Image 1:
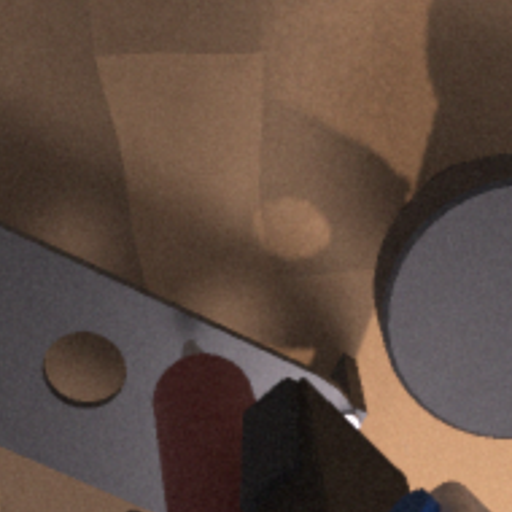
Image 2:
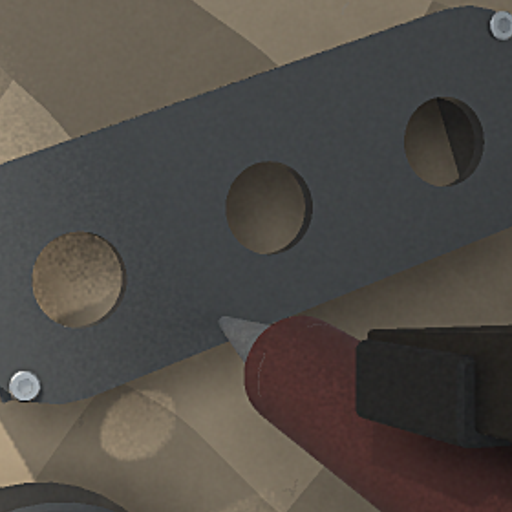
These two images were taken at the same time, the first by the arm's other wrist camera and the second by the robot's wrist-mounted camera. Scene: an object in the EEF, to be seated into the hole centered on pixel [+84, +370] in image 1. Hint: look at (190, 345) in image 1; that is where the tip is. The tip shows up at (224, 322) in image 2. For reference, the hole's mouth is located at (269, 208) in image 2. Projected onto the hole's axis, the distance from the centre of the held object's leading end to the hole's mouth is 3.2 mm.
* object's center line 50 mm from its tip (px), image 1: (214, 447)
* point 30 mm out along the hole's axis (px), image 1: (65, 445)
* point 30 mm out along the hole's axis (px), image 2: (347, 209)
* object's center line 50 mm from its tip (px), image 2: (357, 411)
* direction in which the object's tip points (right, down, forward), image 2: [-0.32, -0.22, 0.92]
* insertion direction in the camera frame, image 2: [-0.32, -0.09, 0.94]
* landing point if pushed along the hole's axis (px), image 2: (218, 321)
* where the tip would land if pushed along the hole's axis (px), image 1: (190, 338)
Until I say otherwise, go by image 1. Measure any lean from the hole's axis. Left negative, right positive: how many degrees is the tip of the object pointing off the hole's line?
-4°
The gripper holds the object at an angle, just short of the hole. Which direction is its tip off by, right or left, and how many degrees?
Left, 4 degrees
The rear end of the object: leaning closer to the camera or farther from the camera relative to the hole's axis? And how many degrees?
closer, 6 deg
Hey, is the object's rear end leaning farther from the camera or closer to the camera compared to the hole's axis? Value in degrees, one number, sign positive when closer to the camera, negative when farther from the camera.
6
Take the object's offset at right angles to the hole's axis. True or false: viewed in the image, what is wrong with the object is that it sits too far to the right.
True
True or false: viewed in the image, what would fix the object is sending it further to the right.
False
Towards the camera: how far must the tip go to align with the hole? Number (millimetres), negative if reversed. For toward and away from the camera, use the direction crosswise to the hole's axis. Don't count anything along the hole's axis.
-9.3
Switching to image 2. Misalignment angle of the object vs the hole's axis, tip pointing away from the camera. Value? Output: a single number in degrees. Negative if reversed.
-1
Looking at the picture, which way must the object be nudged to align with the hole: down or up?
Up
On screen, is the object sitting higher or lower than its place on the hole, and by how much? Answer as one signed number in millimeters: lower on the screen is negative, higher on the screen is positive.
-18.6 mm
